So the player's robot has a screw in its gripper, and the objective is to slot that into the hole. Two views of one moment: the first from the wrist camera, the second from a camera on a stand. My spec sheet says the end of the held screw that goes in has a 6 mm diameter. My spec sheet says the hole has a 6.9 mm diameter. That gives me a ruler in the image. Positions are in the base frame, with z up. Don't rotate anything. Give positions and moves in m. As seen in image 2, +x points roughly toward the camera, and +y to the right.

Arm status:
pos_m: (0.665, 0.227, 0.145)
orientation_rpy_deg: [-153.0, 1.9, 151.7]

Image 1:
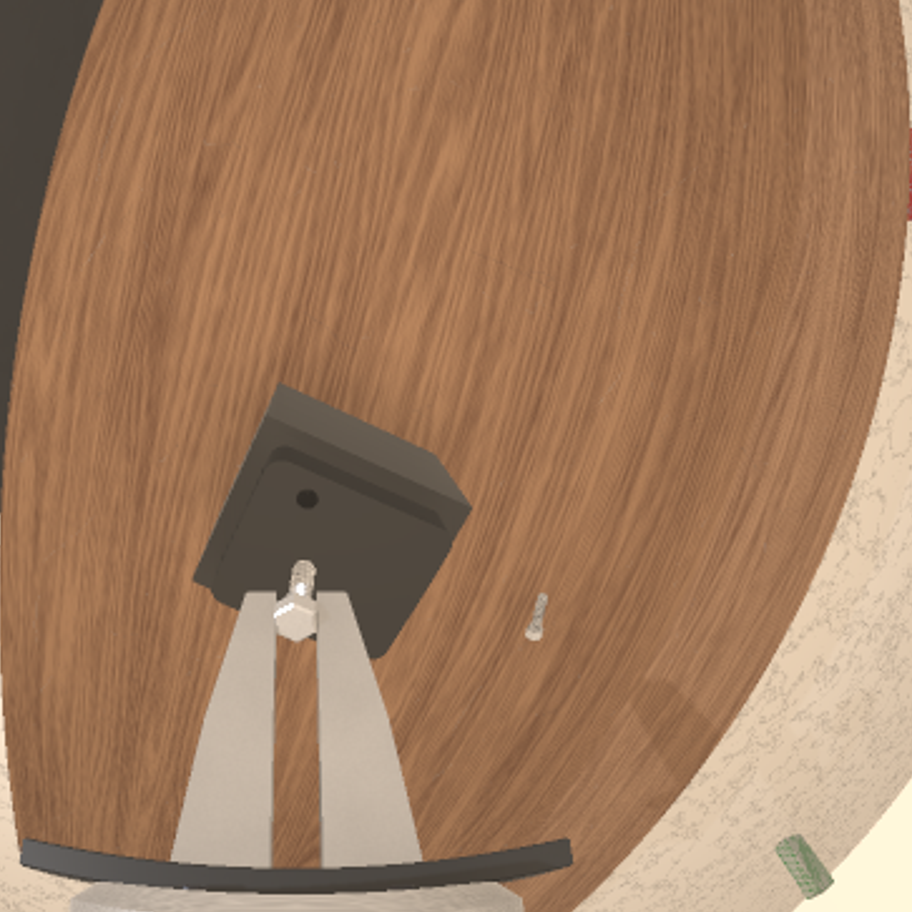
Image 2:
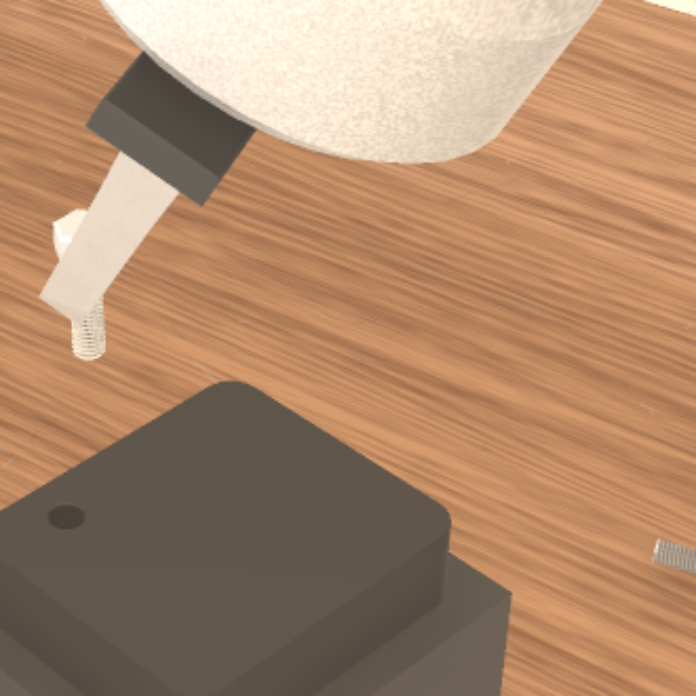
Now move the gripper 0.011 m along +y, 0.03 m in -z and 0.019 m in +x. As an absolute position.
(0.684, 0.238, 0.115)
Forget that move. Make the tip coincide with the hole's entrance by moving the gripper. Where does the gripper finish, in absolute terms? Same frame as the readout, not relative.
(0.663, 0.223, 0.105)
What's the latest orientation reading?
[-153.0, 1.9, 151.7]
